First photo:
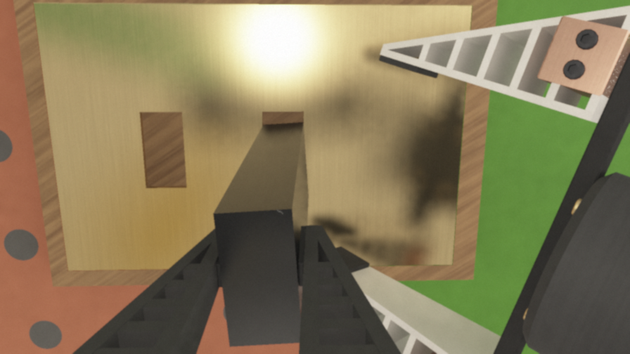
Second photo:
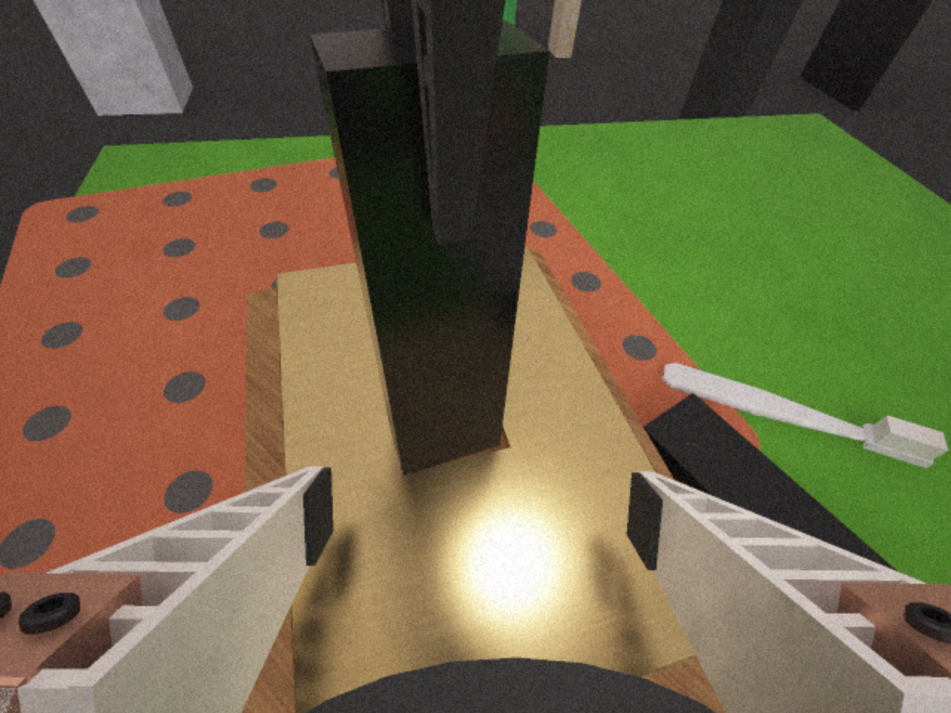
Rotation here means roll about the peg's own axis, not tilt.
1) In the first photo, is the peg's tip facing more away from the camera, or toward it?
away

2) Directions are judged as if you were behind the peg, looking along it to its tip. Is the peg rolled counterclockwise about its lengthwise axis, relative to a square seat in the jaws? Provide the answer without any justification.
yes
